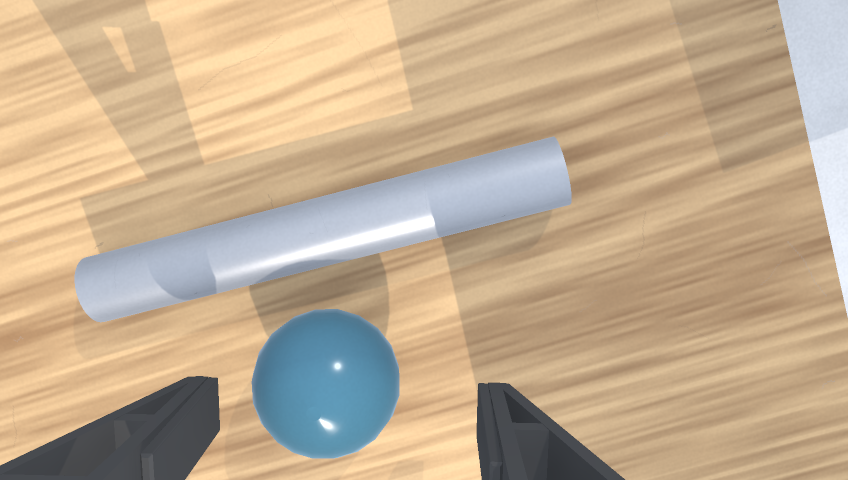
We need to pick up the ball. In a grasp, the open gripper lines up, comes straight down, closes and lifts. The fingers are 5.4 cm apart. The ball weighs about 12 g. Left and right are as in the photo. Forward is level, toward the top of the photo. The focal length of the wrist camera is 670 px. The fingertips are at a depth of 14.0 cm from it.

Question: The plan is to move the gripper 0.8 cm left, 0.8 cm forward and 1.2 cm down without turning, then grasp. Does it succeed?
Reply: Yes.

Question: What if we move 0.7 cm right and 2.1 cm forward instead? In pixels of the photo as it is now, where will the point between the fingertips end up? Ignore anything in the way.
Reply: (380, 308)
